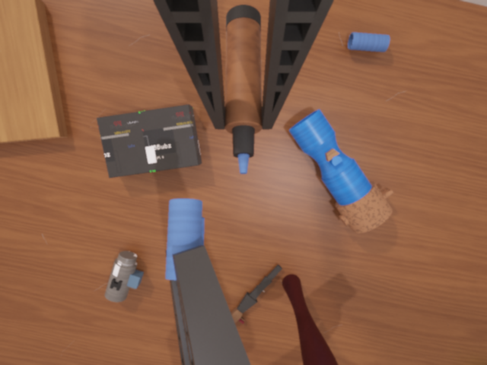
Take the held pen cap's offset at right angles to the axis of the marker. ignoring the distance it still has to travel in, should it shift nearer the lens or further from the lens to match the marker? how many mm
further from the lens, 11 mm

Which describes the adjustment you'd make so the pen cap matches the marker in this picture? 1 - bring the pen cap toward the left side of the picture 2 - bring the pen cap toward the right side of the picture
2

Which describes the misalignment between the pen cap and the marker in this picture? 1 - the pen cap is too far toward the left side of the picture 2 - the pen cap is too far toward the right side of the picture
1
